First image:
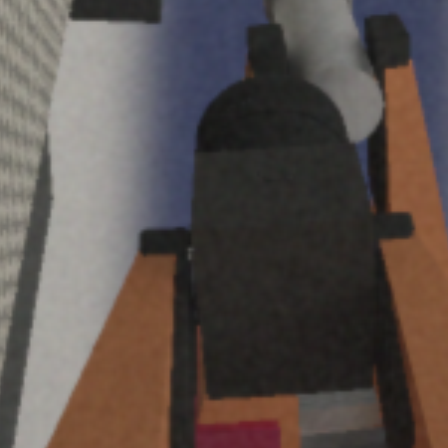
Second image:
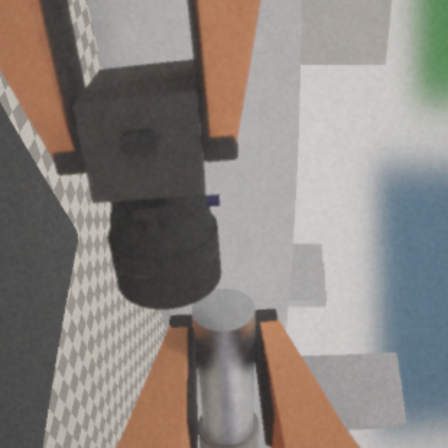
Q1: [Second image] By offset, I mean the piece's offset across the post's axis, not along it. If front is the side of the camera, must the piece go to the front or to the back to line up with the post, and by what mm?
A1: To the front, 0.9 mm.

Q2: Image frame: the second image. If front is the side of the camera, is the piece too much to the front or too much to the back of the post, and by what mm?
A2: Too much to the back, 0.9 mm.

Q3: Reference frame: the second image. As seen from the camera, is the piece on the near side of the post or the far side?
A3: far

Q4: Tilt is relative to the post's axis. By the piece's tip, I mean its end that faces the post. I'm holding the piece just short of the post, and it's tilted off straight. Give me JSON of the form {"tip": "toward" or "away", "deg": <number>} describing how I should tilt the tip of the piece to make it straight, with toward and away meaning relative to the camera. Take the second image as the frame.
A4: {"tip": "away", "deg": 2}

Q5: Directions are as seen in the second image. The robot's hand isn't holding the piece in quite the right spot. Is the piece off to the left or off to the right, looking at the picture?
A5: It's off to the left.
